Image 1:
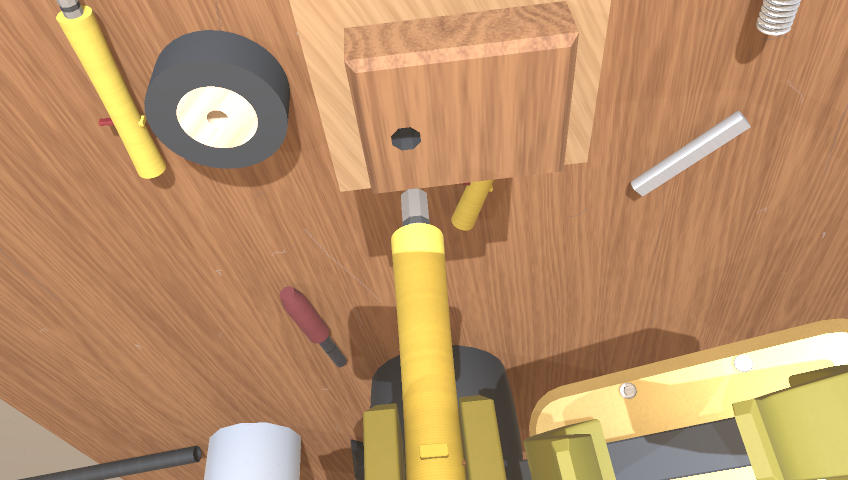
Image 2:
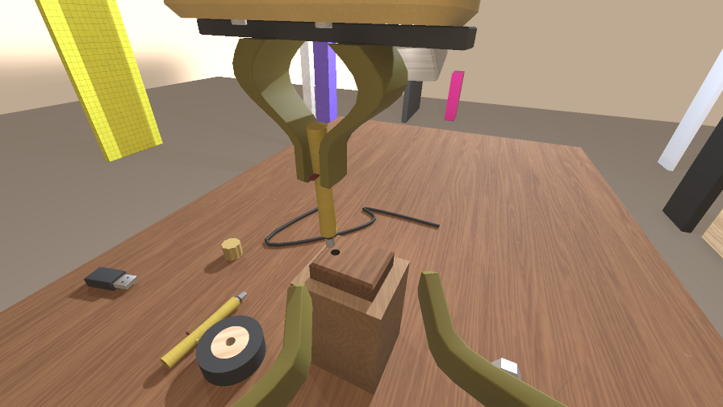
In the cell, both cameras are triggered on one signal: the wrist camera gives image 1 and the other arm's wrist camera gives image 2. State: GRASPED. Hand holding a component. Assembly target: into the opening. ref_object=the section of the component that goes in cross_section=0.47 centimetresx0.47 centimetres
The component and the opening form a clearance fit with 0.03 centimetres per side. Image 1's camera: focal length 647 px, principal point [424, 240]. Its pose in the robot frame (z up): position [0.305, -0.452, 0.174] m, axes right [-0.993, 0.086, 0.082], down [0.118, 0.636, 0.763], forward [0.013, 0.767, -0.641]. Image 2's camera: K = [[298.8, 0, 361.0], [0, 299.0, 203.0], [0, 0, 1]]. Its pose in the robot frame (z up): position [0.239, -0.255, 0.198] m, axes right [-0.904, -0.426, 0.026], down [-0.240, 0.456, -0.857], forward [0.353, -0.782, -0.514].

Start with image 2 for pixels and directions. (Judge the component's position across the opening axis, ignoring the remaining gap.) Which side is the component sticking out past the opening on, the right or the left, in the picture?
left
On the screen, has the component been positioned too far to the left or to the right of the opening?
It has been positioned too far to the left.
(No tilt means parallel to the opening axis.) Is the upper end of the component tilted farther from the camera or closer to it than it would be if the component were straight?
closer
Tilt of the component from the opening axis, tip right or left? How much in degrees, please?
Right, 3°
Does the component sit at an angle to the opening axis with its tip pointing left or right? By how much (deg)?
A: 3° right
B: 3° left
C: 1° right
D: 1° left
A
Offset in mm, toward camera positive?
5.0 mm
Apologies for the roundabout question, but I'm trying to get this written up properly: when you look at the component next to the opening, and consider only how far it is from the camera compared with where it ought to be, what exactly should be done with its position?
Move it farther from the camera
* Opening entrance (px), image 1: [406, 139]
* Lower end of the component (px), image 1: [413, 196]
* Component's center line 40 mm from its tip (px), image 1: [430, 407]
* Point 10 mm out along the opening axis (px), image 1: [409, 176]
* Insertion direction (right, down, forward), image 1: [-0.08, -0.76, 0.64]
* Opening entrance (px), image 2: [335, 252]
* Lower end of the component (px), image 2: [330, 245]
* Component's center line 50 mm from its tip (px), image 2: [321, 164]
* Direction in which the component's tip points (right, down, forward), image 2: [0.02, 0.82, 0.57]
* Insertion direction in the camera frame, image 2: [-0.03, 0.86, 0.51]
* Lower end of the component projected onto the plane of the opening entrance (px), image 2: [330, 258]
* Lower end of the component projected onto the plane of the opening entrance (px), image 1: [410, 161]
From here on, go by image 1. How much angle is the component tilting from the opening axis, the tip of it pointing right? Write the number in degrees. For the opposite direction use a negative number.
1
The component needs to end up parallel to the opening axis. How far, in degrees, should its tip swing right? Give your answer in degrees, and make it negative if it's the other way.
-1
